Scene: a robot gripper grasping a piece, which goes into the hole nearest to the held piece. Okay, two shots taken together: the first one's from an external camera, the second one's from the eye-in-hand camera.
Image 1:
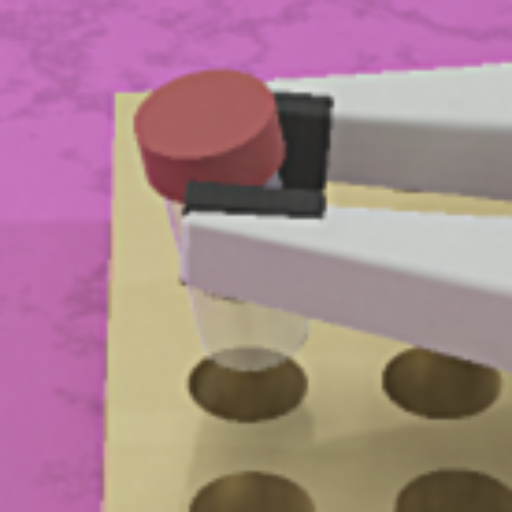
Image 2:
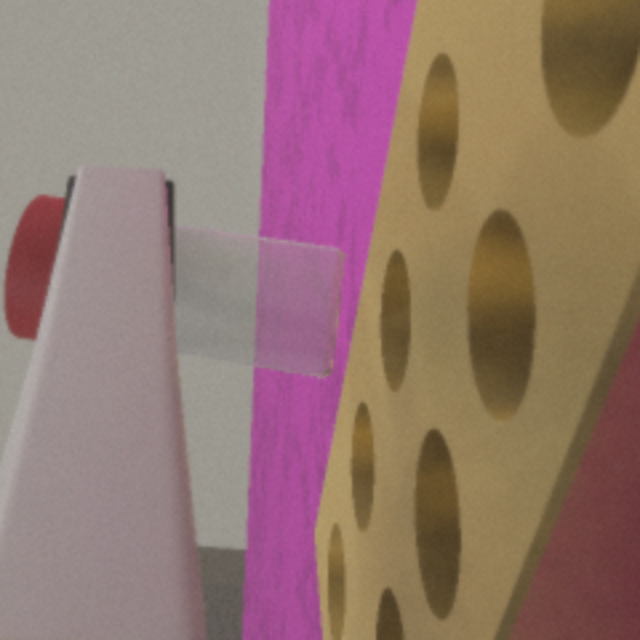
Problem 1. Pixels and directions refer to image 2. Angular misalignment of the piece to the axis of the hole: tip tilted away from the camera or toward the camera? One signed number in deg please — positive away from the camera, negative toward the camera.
-10

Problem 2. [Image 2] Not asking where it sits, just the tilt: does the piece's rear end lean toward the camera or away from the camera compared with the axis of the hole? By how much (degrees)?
10° away
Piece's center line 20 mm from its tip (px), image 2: [194, 290]
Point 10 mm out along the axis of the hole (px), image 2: [321, 314]
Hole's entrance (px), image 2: [394, 319]
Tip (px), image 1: [256, 336]
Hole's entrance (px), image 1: [247, 383]
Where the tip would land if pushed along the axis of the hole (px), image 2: [398, 317]
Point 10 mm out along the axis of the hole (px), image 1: [247, 333]
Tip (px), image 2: [338, 313]
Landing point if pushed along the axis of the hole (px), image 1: [256, 376]
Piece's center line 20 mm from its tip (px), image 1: [233, 239]

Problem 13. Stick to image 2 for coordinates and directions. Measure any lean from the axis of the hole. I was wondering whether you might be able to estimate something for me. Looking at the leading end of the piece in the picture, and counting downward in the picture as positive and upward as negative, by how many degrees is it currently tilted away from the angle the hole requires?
+5°

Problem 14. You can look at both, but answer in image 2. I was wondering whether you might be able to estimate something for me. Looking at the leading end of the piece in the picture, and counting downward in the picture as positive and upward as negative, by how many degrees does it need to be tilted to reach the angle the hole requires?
-5°

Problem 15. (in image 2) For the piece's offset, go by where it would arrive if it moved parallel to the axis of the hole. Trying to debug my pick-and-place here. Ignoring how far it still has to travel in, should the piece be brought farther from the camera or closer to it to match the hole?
Farther

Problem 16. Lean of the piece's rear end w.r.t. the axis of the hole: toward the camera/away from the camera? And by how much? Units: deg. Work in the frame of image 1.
4° toward

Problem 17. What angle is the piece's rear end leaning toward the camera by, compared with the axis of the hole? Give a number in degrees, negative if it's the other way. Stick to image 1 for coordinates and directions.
4

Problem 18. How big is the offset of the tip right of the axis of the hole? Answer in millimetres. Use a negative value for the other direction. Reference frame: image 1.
1.4
